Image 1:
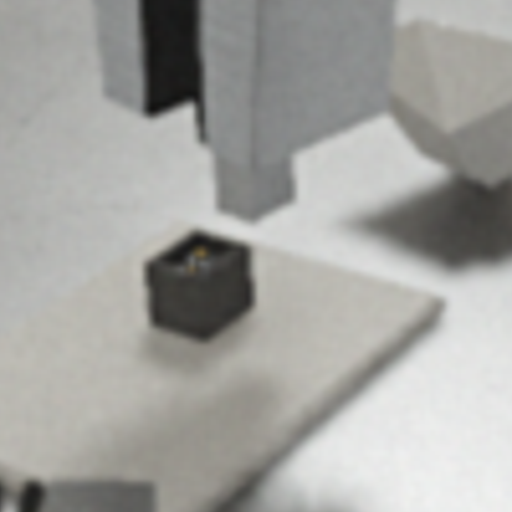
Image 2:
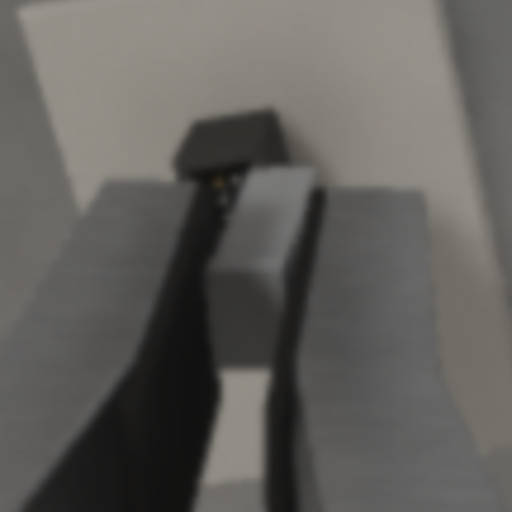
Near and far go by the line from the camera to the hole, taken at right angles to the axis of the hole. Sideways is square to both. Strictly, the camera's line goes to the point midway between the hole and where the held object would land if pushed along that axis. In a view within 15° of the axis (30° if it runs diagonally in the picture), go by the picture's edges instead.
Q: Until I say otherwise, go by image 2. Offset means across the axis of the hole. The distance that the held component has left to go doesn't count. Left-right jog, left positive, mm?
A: 5.8 mm

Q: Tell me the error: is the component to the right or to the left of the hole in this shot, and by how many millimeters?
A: To the right, 5.8 millimeters

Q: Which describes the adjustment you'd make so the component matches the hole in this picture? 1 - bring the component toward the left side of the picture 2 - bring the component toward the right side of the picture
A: 1

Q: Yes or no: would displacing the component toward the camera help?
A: No

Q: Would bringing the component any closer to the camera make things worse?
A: Yes

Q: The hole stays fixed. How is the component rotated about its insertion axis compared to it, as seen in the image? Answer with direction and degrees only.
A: clockwise 8 degrees

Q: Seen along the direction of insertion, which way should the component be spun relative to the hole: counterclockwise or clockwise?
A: It should be spun counterclockwise.
